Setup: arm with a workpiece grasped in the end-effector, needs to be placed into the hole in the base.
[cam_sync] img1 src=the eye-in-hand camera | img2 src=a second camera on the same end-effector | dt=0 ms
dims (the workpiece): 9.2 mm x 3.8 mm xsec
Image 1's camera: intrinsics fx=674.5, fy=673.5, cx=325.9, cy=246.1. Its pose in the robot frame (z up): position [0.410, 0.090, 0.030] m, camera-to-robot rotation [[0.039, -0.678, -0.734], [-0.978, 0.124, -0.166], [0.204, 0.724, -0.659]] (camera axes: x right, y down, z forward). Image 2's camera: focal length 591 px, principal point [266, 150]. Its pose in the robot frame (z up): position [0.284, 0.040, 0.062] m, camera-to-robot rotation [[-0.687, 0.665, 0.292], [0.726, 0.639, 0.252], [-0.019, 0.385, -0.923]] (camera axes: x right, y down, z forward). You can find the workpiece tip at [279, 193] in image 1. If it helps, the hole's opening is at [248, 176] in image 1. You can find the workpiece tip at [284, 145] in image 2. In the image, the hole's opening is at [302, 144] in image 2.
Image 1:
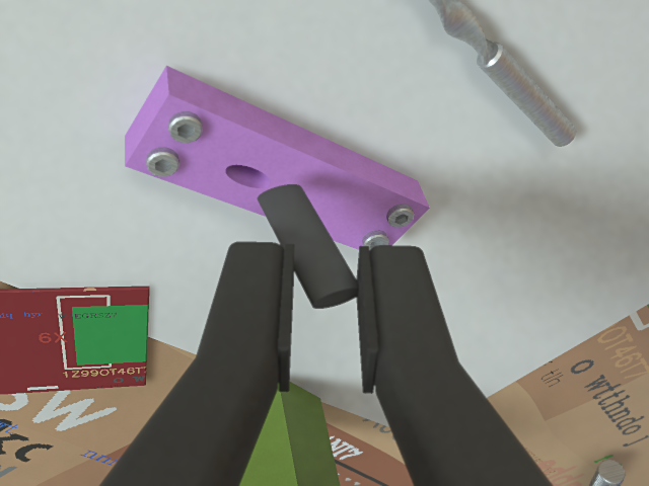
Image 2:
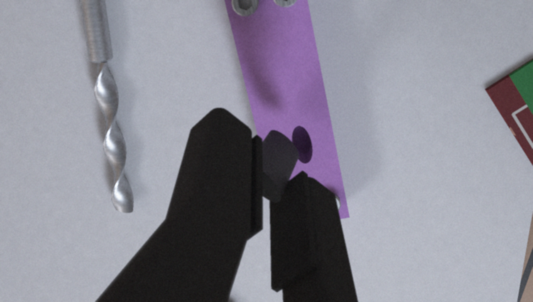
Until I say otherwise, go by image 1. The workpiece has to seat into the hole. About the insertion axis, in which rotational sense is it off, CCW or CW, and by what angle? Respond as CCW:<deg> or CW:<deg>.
CCW:33

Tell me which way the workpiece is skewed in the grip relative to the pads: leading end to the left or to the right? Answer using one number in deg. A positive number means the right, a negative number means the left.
-23

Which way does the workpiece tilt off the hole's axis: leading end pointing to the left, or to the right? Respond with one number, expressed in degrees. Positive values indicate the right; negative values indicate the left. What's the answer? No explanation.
-11

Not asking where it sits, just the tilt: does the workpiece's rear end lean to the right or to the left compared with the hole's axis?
right

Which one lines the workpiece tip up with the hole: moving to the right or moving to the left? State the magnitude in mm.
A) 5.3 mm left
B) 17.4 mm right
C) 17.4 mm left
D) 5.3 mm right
A

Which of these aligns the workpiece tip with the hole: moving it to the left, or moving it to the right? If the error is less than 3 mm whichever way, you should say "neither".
left

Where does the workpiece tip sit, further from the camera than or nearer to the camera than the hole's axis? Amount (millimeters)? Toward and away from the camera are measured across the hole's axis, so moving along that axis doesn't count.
0.4 mm nearer
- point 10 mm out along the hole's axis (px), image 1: [254, 211]
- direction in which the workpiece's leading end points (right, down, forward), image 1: [-0.39, -0.67, 0.63]
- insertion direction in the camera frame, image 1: [-0.20, -0.72, 0.66]
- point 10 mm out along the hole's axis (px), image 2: [303, 161]
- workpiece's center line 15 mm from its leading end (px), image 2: [273, 163]
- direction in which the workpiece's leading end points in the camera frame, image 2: [0.17, -0.27, 0.95]
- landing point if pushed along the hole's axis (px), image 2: [283, 134]
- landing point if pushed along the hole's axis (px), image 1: [274, 169]
